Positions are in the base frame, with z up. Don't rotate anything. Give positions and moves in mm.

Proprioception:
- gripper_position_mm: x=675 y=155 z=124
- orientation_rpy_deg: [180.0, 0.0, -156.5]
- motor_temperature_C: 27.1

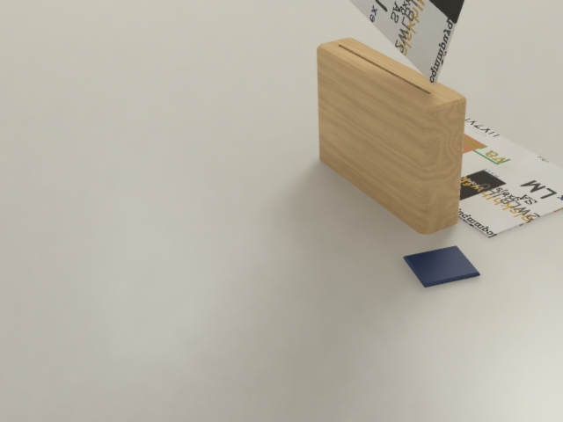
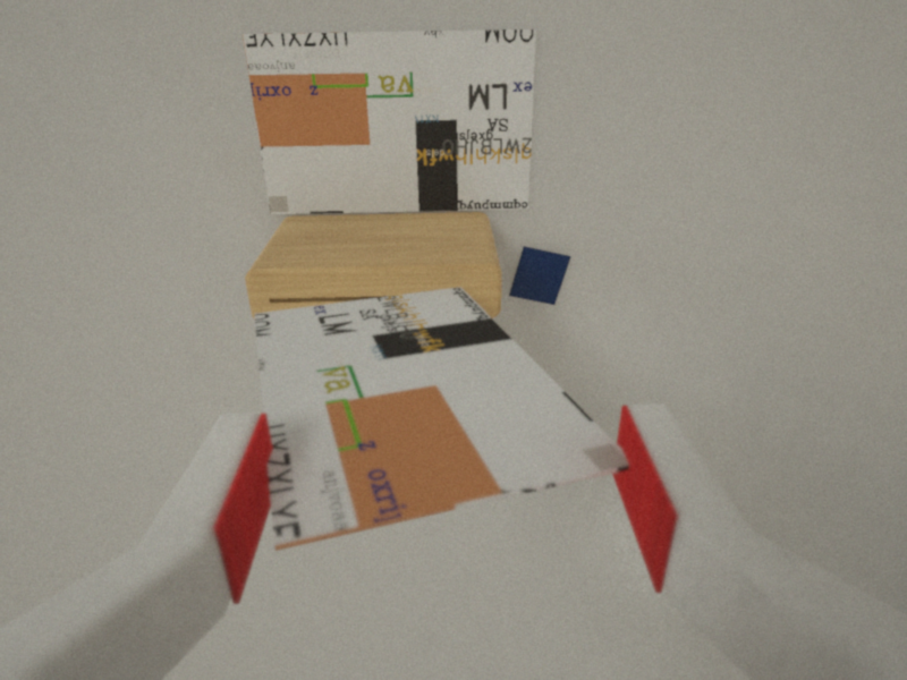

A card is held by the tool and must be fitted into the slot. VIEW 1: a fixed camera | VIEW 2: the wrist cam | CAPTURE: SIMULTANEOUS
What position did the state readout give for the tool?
x=675 y=155 z=124

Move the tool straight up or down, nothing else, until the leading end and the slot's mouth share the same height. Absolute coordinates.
x=675 y=155 z=115

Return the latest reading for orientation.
[180.0, 0.0, -156.5]

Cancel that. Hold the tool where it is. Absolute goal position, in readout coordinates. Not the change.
x=675 y=155 z=124
